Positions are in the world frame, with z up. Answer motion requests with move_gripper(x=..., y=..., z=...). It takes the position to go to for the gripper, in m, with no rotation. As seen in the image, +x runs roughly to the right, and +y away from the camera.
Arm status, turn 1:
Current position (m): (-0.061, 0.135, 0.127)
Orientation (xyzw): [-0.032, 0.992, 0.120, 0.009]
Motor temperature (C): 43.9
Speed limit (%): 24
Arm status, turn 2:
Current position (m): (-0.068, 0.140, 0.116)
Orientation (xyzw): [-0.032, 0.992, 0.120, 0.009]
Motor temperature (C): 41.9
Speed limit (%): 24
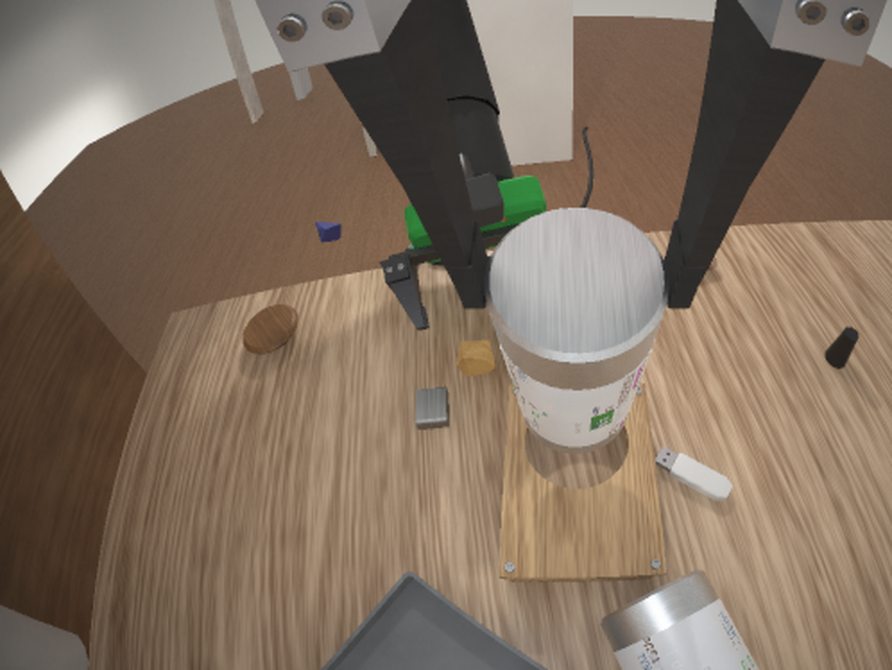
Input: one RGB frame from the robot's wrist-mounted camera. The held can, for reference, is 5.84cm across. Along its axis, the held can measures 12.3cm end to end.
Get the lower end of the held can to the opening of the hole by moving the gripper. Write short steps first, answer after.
Now at (-0.068, 0.140, 0.116)
Move by (0.002, -0.007, -0.031)
x: -0.068 + 0.002 = -0.066
y: 0.140 - 0.007 = 0.133
z: 0.116 - 0.031 = 0.085
So: move_gripper(x=-0.066, y=0.133, z=0.085)

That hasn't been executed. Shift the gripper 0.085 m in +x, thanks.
move_gripper(x=0.017, y=0.140, z=0.116)

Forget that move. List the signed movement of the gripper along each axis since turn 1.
(-0.007, 0.005, -0.011)
